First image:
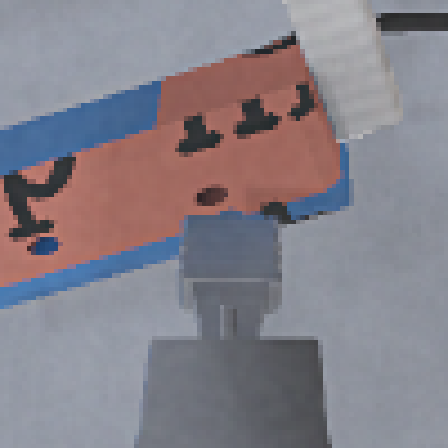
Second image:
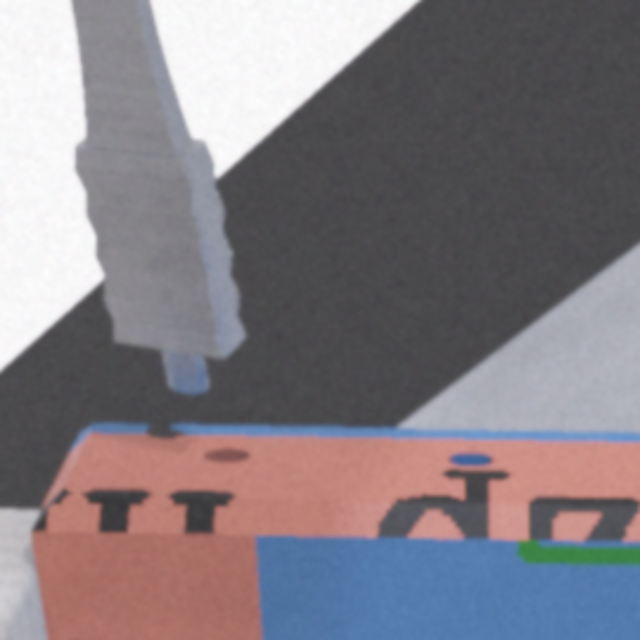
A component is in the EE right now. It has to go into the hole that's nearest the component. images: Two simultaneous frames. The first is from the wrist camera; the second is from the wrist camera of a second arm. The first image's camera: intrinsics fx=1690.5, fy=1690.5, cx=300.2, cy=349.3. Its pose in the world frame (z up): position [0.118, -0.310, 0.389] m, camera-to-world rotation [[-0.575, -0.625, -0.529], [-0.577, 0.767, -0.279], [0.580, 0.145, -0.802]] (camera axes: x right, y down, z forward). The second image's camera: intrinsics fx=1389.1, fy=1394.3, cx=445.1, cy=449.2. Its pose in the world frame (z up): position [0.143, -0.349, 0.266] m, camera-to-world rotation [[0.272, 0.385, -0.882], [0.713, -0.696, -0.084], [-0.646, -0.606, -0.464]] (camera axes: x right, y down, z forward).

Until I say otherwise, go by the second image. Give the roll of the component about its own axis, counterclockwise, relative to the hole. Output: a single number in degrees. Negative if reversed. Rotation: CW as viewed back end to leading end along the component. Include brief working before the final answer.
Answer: Across its leading end, its midline runs from [170, 383] to [208, 389]
Matched to the hole, that would run from [168, 387] to [210, 385]
So it's rolled about 20° clockwise
Answer: -20
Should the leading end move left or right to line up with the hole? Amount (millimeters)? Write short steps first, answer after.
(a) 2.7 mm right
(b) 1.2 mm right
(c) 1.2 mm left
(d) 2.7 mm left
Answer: Leading end at [189, 386], hole at [226, 455]
Gap along the axis ≈ 6.6 mm
Pushed straight in, it lands at [195, 454]
Its miss has a component of 31.4 px left
Scale that way ≈ 11.61 px/mm
Offset = 31.4 / 11.61 = 2.7 mm
Answer: a
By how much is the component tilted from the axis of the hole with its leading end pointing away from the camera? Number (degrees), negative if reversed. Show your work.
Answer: If it were straight, the component would be seen about 64° from end-on
It's seen about 58° from end-on
Its back end leans 64 - 58 = 6° toward the camera, so its leading end points away from the camera
Answer: 6
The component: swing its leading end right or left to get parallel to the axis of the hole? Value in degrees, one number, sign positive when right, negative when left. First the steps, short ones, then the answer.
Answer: Leading end at [189, 386]
30 mm back along its center line: [118, 40]
If it were straight, that would be at [157, 24]
The difference has a component of 38.7 px left
At about 13.89 px/mm, that's 38.7 / 13.89 = 2.8 mm
Its back end leans asin(2.8 / 30) = 5° that way, so its leading end points right
Answer: -5
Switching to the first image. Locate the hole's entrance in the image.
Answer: [211, 196]
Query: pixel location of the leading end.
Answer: [231, 217]
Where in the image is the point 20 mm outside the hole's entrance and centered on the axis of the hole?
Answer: [203, 284]
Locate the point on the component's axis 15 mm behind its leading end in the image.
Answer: [230, 268]
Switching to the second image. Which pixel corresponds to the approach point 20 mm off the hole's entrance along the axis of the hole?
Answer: [210, 238]
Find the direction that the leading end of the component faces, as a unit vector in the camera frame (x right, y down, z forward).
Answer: [0.06, 0.81, 0.59]
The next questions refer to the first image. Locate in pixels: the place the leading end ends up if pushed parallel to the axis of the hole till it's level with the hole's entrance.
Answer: [233, 190]
